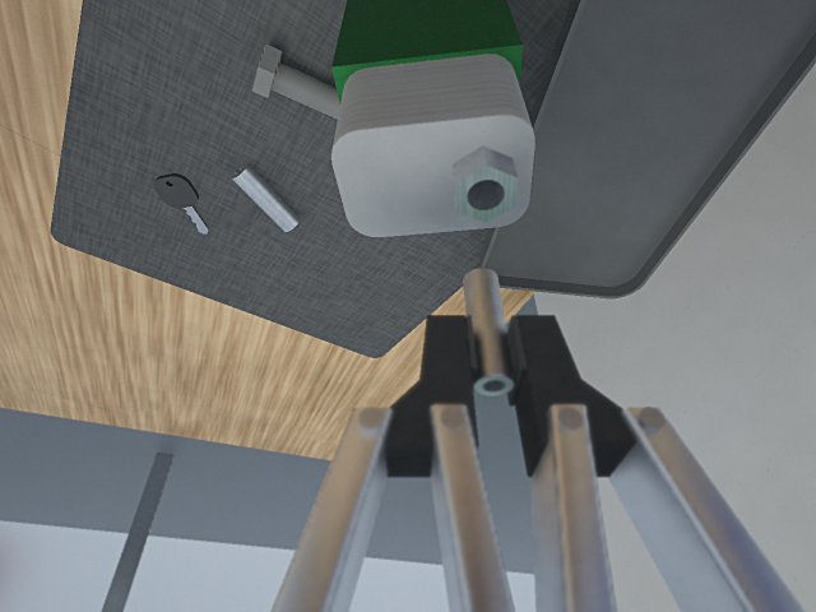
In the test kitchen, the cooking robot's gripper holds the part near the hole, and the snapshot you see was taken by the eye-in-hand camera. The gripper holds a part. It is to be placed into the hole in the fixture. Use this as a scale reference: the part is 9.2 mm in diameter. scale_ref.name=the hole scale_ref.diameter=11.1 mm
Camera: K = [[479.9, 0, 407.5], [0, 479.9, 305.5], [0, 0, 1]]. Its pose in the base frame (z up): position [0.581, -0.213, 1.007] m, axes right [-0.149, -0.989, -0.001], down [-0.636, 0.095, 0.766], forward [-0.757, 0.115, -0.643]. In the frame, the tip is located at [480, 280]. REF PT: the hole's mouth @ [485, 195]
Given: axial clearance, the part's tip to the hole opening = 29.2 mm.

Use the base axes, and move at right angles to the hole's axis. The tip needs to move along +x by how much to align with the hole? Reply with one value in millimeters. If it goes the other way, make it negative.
4.5

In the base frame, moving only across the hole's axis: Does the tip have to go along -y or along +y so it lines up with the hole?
-y

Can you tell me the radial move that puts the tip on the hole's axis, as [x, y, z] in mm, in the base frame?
[4.5, -4.5, 0.0]

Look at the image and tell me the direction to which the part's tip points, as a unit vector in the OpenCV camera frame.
[0.00, -0.77, 0.64]

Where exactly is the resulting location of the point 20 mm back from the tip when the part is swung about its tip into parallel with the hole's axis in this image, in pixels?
[488, 342]

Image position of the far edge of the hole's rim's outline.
[487, 210]

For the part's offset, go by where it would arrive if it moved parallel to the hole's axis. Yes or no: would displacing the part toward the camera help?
Yes

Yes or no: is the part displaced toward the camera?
No

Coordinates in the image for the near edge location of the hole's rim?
[483, 180]

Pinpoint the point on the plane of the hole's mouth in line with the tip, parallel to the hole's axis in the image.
[471, 209]

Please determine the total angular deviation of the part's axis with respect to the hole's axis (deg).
0

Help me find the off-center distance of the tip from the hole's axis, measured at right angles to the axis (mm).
6.4
